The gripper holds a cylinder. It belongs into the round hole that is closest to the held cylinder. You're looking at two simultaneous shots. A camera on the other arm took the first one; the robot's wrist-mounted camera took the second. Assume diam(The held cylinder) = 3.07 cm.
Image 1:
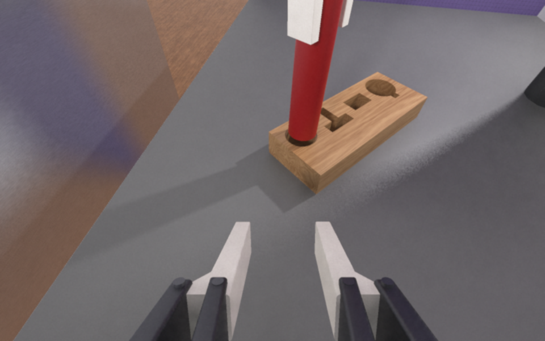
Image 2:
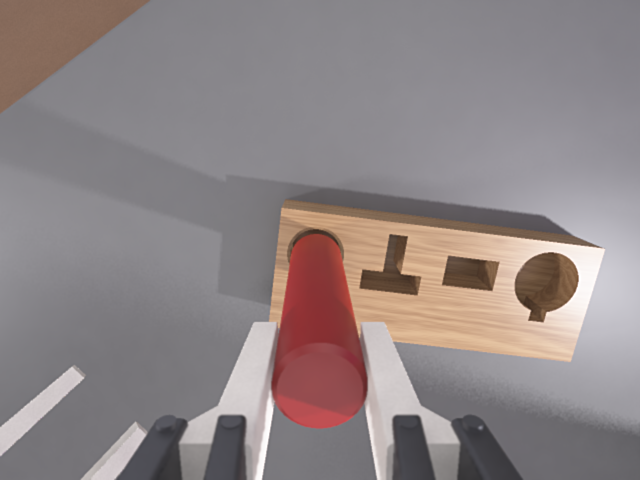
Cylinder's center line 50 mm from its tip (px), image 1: (307,92)
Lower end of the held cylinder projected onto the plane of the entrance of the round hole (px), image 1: (301,135)
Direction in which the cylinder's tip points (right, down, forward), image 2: [-0.01, -0.26, 0.97]
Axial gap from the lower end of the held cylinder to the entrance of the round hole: 4.3 mm
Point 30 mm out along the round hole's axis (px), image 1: (303,112)
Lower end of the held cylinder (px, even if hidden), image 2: (316,257)
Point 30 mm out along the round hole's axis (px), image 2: (315,270)
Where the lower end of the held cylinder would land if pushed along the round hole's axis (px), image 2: (316,255)
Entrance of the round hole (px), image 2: (315,254)

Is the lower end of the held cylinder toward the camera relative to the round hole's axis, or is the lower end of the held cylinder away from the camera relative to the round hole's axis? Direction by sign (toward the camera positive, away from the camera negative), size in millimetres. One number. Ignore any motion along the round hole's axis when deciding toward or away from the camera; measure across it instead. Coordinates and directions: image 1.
0.1
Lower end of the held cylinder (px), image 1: (302,132)
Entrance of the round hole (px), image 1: (301,135)
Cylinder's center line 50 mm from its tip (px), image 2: (316,288)

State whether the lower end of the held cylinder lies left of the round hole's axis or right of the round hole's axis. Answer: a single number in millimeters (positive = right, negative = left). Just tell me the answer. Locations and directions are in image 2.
0.3

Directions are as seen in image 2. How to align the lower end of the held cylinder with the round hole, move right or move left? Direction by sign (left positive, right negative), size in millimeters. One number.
0.3
